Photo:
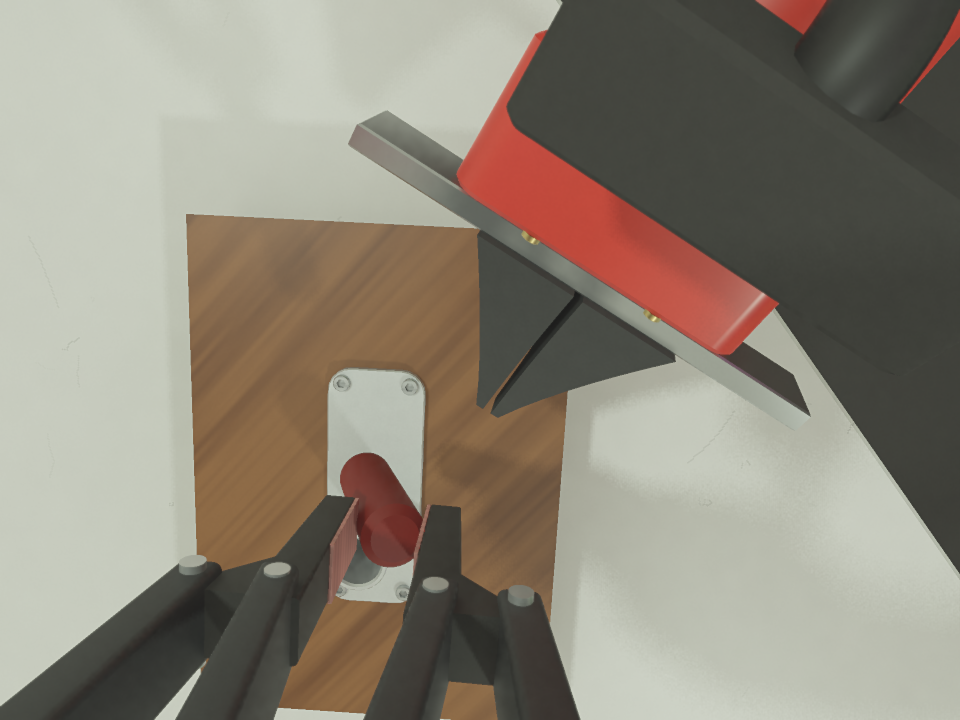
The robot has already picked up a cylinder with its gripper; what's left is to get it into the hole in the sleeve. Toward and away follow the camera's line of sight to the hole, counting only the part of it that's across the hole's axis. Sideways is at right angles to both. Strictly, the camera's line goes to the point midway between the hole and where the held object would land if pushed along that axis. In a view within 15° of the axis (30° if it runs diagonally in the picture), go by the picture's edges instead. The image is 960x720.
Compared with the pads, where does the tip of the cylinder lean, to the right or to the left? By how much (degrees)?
18° left

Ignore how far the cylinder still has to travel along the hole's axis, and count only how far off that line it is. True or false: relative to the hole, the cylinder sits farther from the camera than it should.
False

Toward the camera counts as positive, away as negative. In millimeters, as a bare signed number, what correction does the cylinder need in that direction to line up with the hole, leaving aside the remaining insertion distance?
-31.6
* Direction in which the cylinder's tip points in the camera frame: [-0.29, -0.12, 0.95]
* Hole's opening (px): (356, 562)
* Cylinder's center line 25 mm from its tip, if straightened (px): (345, 509)

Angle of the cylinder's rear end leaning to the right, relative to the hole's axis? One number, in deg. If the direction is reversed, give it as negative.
15

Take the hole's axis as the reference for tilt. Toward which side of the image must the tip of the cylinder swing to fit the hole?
Right
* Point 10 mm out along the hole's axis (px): (349, 578)
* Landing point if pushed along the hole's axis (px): (370, 465)
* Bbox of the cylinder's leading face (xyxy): [346, 457, 383, 493]
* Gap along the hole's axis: 0.0085 m
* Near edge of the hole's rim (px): (366, 542)
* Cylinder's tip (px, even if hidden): (364, 475)

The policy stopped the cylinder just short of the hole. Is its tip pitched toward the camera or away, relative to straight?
Its tip is pitched away from the camera.

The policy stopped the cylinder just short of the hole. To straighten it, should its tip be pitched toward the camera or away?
Its tip should be pitched toward the camera.
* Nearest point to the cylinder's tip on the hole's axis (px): (350, 576)
